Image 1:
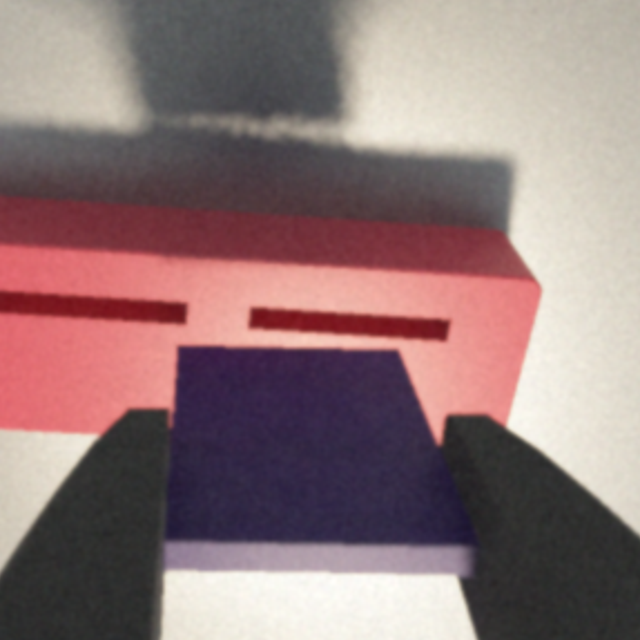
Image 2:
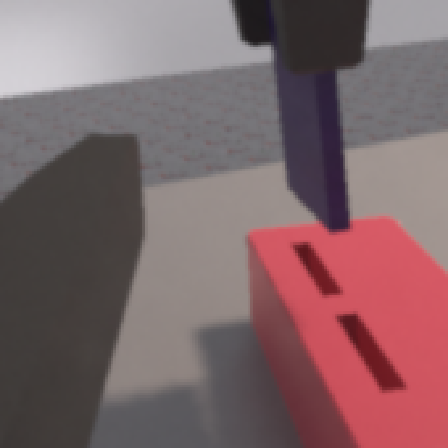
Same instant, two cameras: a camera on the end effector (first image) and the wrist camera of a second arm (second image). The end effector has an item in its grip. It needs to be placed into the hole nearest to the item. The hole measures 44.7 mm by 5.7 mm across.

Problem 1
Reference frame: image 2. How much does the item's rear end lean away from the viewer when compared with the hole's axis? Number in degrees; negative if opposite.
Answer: -1

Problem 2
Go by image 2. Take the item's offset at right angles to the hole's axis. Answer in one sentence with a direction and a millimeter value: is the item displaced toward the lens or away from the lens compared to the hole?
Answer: It is displaced 15.4 mm toward the lens.

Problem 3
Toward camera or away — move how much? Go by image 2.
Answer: 15.4 mm away from the camera.

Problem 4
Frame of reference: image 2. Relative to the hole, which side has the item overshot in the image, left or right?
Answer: Right

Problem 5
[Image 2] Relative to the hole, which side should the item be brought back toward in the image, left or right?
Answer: Left

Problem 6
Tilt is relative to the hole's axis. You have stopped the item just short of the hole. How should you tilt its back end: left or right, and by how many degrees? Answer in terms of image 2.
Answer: Right, 3°

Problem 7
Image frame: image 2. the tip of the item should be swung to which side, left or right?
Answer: left

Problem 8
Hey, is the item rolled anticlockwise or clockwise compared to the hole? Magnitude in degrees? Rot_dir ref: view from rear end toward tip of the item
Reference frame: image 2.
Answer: Anticlockwise, 3°
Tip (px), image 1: [287, 358]
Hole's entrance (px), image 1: [349, 324]
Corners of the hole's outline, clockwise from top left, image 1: [249, 305], [452, 319], [447, 342], [247, 329]
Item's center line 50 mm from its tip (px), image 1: [309, 490]
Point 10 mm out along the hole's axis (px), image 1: [354, 345]
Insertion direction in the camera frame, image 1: [0.00, -0.53, 0.85]
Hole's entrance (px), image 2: [315, 267]
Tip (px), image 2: [317, 208]
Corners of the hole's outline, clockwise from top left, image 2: [290, 244], [309, 242], [344, 294], [322, 296]
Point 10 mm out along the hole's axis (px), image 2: [314, 232]
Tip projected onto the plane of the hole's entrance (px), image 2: [320, 287]
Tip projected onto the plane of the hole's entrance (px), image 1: [280, 312]
